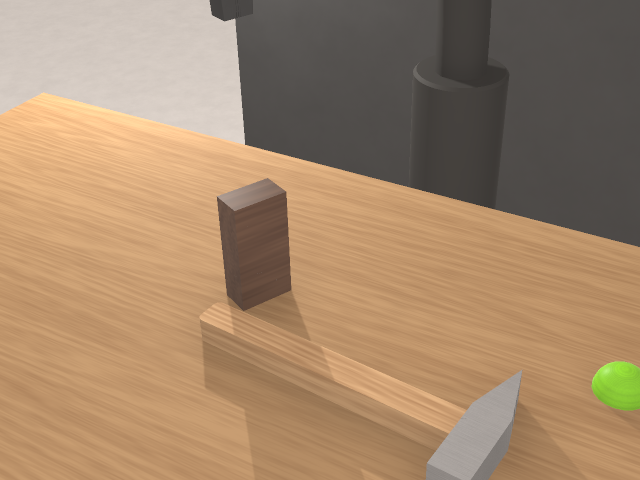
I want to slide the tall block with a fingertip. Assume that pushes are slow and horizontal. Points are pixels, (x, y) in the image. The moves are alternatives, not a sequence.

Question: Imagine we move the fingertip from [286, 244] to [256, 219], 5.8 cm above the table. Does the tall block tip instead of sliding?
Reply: Yes

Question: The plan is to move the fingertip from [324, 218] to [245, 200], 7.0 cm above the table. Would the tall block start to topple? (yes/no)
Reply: yes
